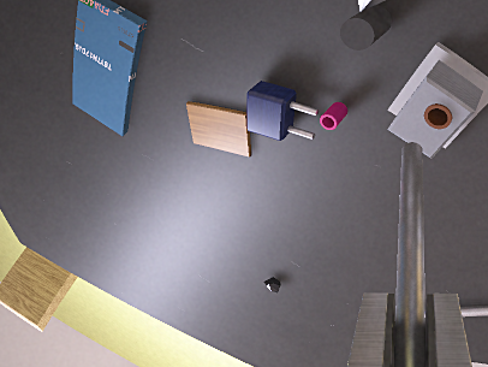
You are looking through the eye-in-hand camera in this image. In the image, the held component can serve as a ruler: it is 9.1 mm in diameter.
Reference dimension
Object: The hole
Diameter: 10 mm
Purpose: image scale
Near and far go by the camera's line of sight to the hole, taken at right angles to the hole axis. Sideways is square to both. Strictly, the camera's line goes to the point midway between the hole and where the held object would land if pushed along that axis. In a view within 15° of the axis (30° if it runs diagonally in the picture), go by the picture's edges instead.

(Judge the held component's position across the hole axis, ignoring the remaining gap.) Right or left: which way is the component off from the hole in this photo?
It's off to the left.
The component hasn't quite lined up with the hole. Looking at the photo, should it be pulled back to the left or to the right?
It should be pulled back to the right.
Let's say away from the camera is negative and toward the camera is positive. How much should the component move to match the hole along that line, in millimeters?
+4 mm
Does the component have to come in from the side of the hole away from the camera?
Yes
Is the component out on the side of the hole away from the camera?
Yes
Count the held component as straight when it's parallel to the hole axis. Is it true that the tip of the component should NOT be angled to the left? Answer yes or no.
yes
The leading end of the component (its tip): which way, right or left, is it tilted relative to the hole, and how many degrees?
Left, 14.8°
